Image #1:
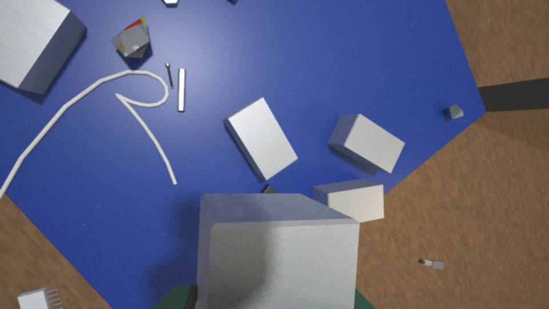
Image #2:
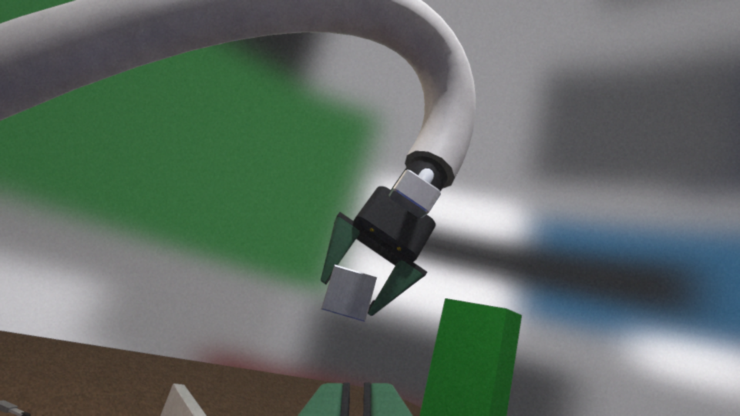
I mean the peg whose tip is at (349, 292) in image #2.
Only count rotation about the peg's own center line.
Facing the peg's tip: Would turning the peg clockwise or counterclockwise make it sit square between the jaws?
clockwise
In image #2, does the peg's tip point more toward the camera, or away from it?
toward
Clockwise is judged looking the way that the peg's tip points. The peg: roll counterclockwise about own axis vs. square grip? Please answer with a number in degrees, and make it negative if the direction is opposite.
-18
